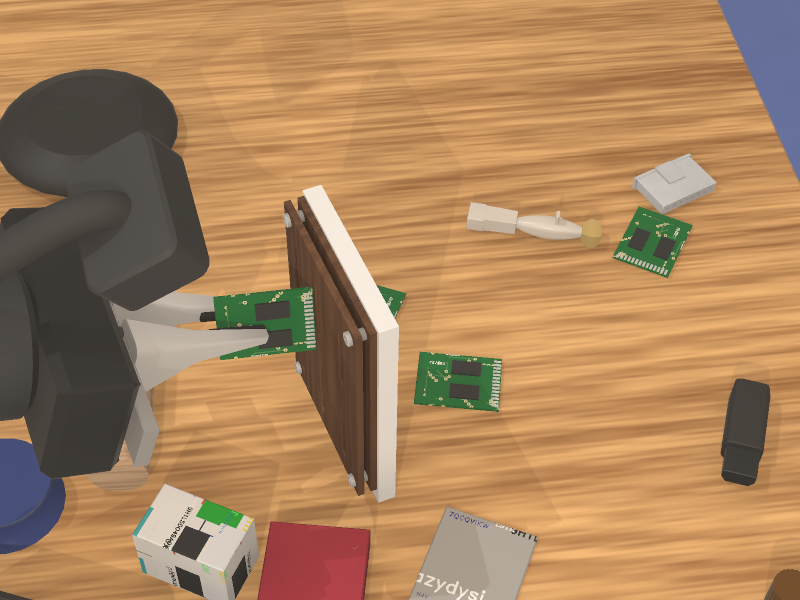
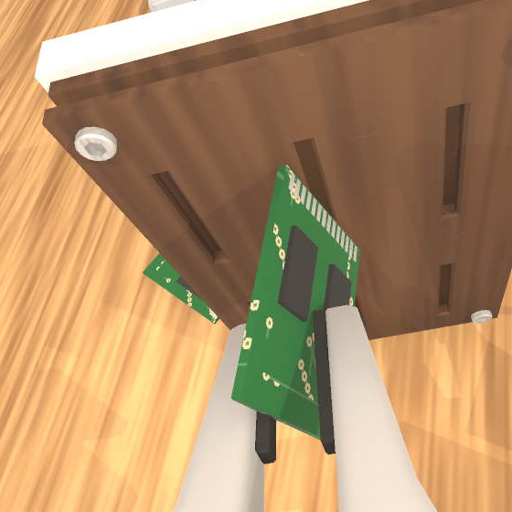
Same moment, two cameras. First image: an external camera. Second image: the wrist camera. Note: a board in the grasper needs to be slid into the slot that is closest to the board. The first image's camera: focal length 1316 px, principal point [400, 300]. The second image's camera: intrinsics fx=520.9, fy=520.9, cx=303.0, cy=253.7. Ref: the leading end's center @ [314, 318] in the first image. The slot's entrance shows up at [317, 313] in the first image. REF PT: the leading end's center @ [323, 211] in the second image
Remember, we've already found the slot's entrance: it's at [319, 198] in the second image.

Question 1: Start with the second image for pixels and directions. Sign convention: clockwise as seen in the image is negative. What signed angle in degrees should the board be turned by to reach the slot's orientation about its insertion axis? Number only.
-18
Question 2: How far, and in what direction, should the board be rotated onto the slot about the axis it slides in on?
18 degrees clockwise
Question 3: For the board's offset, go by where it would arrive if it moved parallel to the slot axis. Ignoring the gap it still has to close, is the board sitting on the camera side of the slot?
No
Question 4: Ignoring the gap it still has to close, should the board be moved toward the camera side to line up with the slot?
Yes
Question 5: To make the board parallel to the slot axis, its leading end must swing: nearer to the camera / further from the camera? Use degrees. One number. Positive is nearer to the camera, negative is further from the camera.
0
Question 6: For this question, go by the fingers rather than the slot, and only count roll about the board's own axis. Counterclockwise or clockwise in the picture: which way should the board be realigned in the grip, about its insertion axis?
clockwise
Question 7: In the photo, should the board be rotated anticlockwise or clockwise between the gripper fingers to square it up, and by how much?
It should be rotated 18° clockwise between the fingers.
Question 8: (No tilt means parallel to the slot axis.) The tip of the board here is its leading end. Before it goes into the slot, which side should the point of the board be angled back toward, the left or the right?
It should be angled back toward the left.
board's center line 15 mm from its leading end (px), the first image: [278, 322]
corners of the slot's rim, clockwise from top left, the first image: [315, 286], [317, 291], [320, 339], [317, 334]
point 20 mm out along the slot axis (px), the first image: [272, 327]
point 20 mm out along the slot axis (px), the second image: [333, 291]
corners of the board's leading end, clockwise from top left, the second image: [278, 165], [286, 163], [360, 249], [353, 250]
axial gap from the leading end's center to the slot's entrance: 2 mm
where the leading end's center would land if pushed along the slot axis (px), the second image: [322, 204]
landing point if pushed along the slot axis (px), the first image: [318, 317]
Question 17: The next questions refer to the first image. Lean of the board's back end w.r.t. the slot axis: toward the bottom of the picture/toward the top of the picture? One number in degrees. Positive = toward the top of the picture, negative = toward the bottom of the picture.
12
